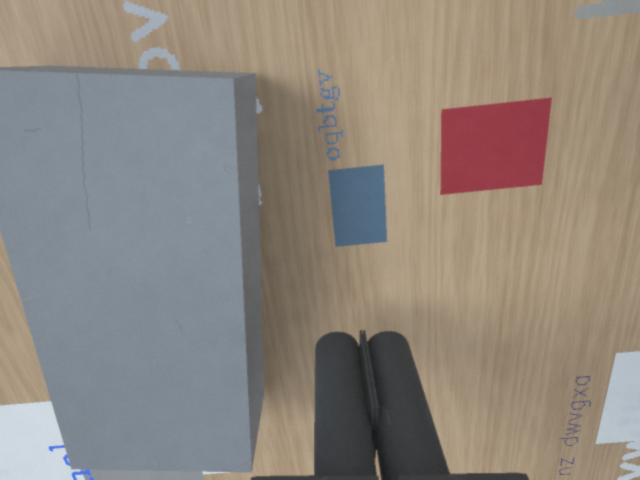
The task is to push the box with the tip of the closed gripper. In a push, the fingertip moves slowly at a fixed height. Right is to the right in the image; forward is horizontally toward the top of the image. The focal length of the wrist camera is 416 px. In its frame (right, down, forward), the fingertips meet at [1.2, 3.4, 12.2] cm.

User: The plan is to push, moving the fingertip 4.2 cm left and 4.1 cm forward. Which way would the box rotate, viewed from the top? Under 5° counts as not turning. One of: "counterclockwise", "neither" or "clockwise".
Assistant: counterclockwise

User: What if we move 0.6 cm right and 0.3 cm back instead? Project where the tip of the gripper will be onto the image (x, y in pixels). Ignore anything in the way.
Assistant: [382, 363]

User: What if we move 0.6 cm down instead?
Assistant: [359, 343]

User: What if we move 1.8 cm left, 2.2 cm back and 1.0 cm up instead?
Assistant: [300, 441]
